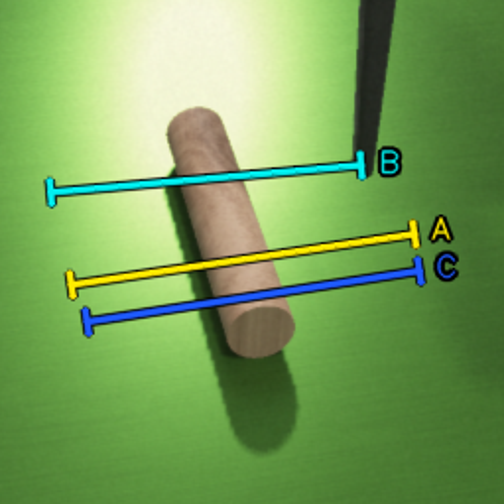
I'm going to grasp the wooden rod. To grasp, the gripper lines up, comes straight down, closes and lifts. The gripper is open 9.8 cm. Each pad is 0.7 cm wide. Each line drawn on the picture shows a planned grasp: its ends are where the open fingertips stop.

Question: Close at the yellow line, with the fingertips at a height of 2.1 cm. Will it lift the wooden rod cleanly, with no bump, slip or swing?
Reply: No.
